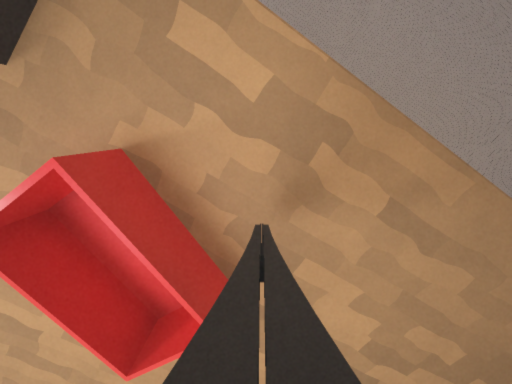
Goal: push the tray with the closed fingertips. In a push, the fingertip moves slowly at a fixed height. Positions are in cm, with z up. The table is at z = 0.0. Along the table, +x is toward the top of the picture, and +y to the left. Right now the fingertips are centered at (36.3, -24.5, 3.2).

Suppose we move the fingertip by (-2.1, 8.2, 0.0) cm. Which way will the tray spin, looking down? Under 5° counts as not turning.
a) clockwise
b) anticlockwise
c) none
c

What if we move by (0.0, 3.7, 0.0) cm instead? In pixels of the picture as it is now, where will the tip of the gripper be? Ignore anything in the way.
(206, 233)

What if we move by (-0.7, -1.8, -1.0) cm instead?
(287, 236)

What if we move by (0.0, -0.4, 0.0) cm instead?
(268, 234)
